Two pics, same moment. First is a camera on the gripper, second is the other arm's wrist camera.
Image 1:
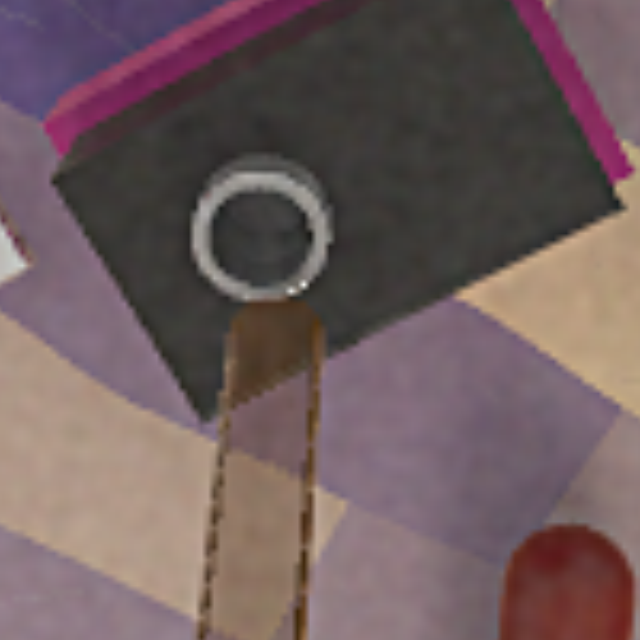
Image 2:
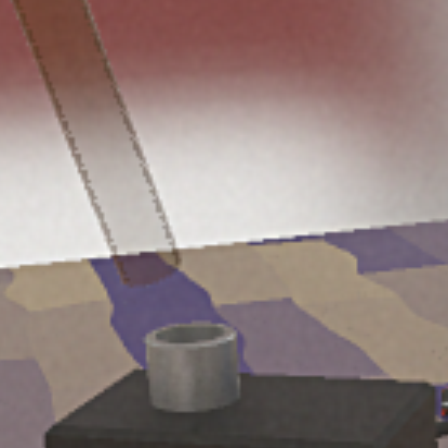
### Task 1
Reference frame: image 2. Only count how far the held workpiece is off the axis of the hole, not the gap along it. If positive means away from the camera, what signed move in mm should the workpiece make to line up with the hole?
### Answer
+6.7 mm
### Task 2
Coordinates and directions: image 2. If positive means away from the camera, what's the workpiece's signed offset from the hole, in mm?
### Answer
-6.7 mm
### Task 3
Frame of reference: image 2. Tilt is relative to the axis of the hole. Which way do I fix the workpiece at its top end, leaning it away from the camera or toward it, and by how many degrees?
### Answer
Away from the camera, 10°
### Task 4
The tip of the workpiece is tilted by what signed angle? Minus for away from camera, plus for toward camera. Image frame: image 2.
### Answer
-10°
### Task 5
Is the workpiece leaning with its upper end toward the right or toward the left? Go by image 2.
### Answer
Its upper end is leaning toward the left.
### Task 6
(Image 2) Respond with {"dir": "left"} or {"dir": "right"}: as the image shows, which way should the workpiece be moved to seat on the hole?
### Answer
{"dir": "right"}
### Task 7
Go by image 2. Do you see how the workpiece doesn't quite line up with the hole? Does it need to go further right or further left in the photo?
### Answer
It needs to go further right.
